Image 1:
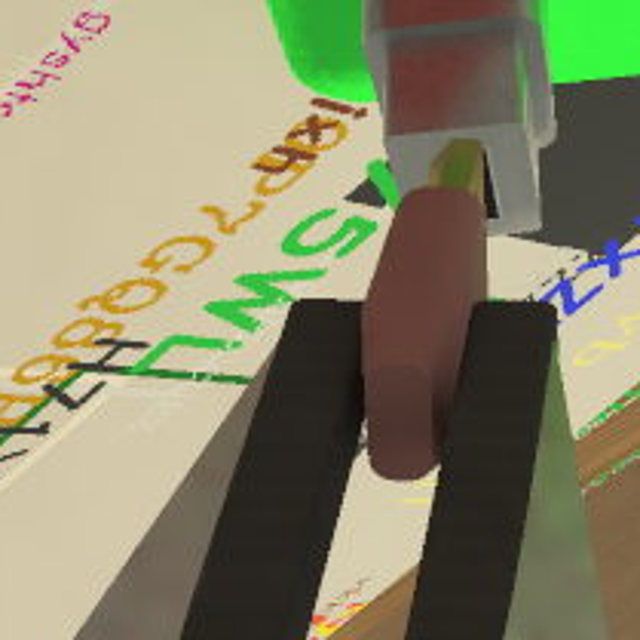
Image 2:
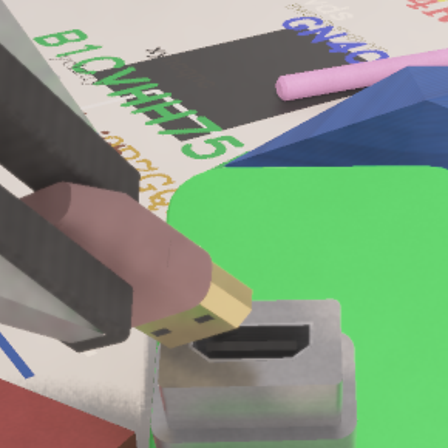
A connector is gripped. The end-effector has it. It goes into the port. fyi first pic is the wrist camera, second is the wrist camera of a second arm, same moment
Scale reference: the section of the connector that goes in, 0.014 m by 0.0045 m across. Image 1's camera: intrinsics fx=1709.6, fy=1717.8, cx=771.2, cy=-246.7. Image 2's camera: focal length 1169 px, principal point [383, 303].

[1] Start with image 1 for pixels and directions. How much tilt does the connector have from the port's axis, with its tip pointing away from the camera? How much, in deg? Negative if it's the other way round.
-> 31

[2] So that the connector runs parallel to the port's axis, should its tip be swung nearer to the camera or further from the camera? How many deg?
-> Nearer, 31°

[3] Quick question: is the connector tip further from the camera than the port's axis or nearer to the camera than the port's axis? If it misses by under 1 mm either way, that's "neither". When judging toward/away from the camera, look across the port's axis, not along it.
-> Nearer

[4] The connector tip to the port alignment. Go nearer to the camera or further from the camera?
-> Further

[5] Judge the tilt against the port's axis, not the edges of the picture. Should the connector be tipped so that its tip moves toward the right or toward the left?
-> Its tip should move toward the left.
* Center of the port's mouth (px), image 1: [466, 186]
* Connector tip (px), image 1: [460, 205]
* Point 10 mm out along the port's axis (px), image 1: [468, 287]
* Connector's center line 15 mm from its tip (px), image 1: [431, 307]
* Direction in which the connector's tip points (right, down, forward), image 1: [-0.02, -0.31, 0.95]
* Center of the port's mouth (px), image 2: [251, 342]
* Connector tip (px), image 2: [204, 322]
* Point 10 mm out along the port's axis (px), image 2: [247, 294]
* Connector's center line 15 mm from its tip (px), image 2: [123, 270]
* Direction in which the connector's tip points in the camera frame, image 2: [0.48, 0.39, 0.79]
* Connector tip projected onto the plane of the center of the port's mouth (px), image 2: [208, 343]
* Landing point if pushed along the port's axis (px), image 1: [459, 159]

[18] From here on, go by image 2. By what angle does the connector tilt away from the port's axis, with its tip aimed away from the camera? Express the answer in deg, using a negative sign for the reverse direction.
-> 3

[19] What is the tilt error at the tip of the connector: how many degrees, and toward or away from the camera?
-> 3° away from the camera
